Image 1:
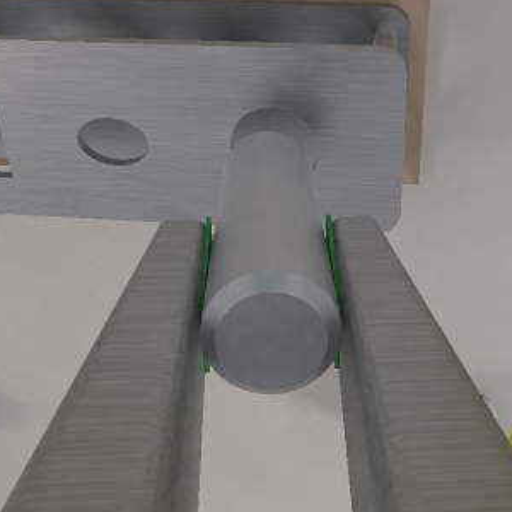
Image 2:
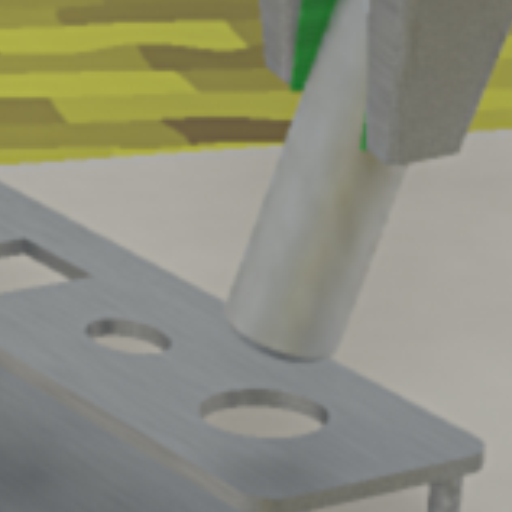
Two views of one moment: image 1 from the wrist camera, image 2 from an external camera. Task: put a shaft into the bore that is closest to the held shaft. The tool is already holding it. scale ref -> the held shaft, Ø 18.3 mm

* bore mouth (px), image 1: [274, 149]
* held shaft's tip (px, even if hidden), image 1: [267, 171]
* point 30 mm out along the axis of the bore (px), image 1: [247, 223]
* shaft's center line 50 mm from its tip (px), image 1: [270, 276]
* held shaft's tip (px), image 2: [277, 340]
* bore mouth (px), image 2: [263, 412]
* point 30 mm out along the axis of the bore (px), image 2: [276, 225]
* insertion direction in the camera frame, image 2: [-0.07, 0.94, 0.33]
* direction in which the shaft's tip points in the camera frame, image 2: [-0.33, 0.88, 0.35]
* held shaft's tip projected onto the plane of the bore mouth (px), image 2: [272, 413]
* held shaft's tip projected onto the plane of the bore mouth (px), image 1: [277, 145]
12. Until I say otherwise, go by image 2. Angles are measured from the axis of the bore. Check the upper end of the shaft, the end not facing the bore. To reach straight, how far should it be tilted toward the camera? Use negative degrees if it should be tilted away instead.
-2°
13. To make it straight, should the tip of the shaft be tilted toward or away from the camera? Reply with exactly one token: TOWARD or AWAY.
TOWARD
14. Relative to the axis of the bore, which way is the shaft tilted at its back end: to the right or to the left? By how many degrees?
right, 15°
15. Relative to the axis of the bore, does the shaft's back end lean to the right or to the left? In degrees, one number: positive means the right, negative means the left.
15
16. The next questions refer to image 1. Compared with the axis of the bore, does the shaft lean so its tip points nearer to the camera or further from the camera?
further
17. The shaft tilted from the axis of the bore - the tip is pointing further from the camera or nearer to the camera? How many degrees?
further, 14°
